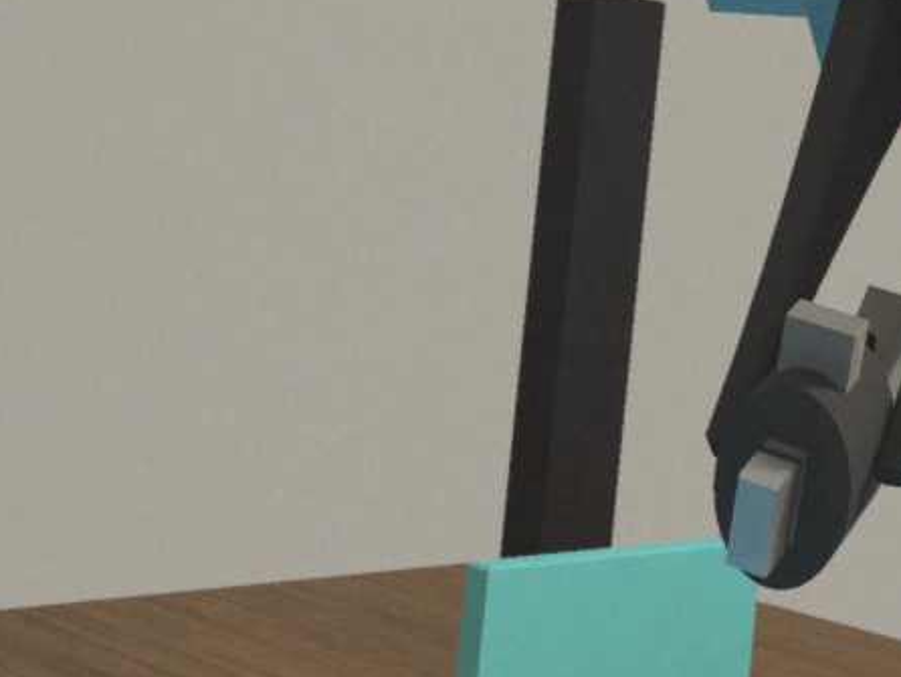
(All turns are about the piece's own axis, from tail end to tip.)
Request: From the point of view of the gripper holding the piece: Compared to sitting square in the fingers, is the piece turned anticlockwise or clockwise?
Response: Anticlockwise
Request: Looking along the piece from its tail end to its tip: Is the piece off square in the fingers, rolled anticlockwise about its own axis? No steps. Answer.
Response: Yes
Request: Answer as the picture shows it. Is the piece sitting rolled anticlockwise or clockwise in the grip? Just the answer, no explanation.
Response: Clockwise
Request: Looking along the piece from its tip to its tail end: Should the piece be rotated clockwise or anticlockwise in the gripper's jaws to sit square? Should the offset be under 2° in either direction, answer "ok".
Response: Anticlockwise
